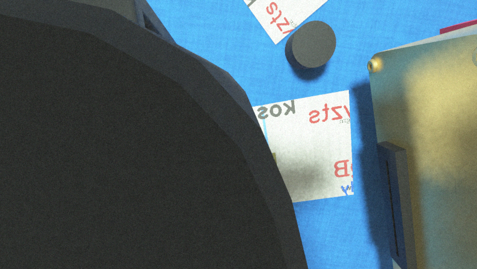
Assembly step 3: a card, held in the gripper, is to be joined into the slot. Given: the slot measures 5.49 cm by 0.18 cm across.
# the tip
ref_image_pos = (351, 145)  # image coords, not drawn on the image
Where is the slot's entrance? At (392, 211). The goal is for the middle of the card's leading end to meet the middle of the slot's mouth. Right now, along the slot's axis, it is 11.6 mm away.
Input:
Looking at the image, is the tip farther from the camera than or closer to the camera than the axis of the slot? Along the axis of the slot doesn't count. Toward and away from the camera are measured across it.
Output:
closer

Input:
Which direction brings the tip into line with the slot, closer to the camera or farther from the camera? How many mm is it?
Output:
11 mm farther

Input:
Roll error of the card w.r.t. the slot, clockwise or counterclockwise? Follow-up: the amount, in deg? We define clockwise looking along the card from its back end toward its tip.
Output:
0°

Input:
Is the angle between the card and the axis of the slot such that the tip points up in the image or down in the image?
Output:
down

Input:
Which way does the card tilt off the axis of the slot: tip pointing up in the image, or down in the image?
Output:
down
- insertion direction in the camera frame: [0.96, -0.26, -0.09]
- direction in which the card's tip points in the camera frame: [0.98, -0.16, -0.10]
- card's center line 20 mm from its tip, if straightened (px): (311, 155)
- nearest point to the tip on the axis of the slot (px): (368, 216)
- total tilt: 6°
